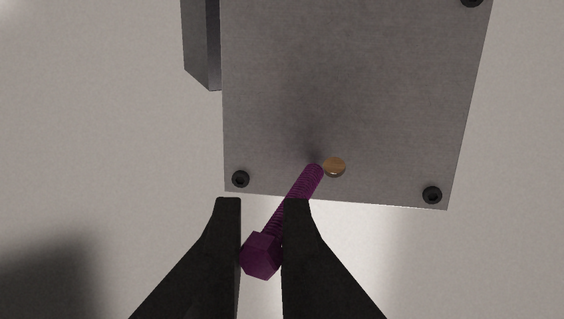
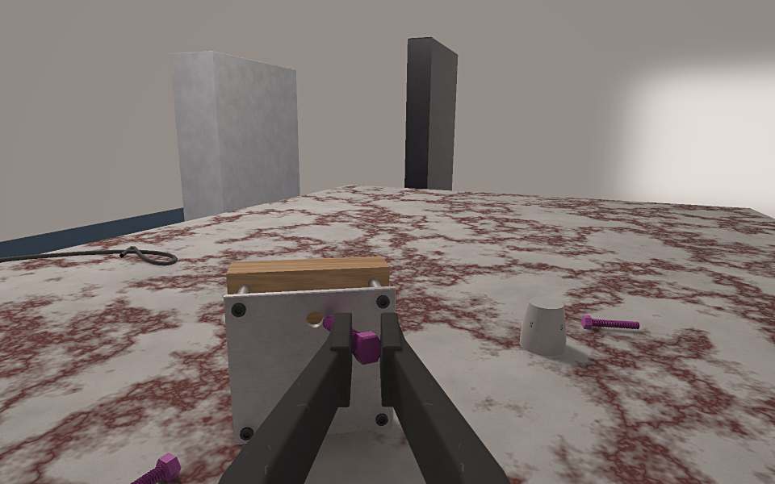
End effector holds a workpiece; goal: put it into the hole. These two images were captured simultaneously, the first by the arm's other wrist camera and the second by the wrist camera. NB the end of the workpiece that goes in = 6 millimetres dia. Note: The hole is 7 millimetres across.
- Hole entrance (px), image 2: (314,319)
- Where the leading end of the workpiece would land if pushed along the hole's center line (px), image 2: (328,318)
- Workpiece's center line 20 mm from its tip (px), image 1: (289,210)
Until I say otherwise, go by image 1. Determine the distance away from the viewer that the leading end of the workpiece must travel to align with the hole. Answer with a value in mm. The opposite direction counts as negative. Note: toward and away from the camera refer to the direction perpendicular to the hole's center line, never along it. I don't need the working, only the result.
0.1
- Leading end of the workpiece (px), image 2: (329,322)
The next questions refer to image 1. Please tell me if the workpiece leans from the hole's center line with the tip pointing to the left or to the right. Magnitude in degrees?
16° right
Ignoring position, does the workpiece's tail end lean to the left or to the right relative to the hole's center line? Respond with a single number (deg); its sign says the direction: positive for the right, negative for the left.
-16
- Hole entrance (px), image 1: (334,167)
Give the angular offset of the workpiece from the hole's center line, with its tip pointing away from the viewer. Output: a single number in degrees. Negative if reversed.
-8
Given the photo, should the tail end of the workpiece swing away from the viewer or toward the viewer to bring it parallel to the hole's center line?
Toward
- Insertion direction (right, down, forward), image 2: [-0.19, -0.23, 0.95]
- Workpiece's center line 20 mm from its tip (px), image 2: (347,334)
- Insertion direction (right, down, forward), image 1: [0.12, -0.41, 0.90]
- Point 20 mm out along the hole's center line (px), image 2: (317,340)
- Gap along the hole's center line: 3.7 mm
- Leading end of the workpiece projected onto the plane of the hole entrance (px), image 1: (315,165)
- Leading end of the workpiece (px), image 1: (314,171)
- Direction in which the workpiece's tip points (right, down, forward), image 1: [0.39, -0.49, 0.78]
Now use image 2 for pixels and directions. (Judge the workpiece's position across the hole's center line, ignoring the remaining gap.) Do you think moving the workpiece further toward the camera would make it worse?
No
